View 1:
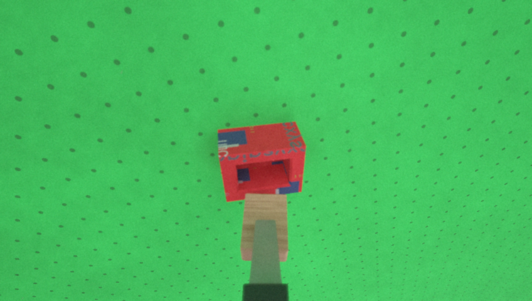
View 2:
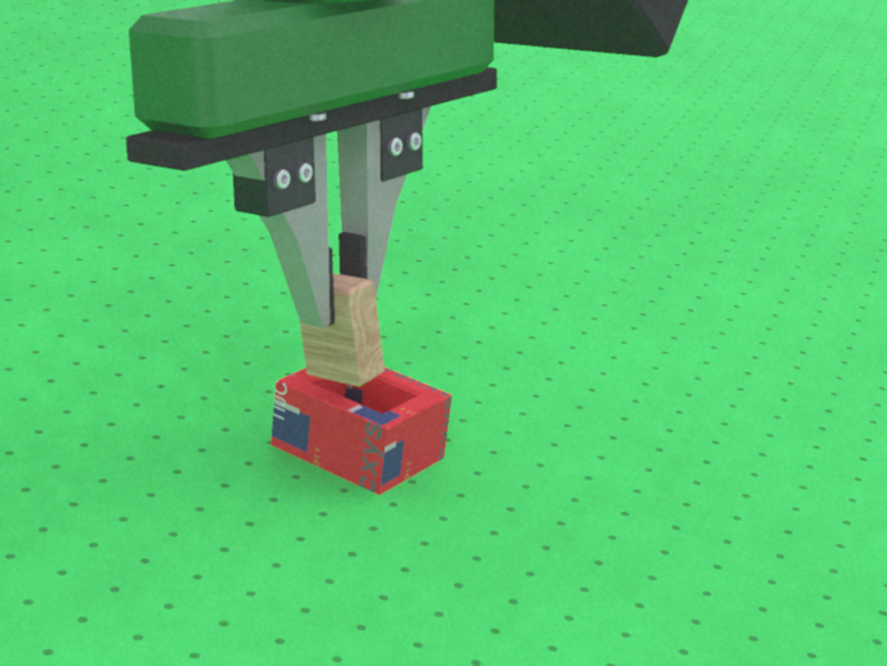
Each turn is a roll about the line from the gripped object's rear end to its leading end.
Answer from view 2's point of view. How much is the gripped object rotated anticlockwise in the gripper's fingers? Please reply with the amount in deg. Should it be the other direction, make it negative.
-1
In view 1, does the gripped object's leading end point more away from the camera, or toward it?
away
